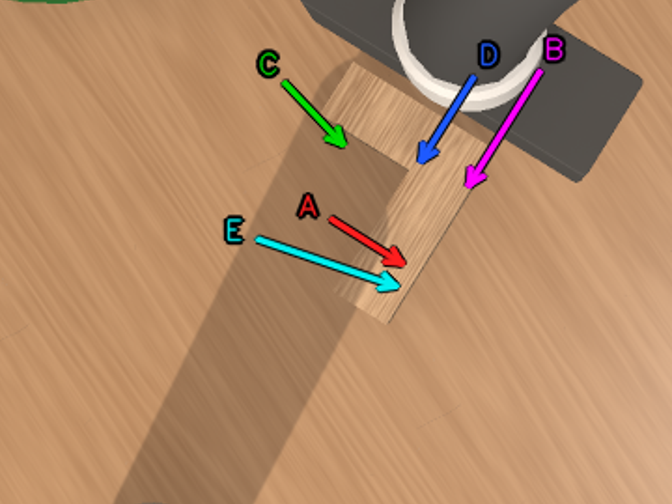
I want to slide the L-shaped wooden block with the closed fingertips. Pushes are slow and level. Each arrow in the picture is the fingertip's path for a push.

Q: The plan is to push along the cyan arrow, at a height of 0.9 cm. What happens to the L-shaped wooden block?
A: It slides, and turns counterclockwise by about 25° (seen from above).
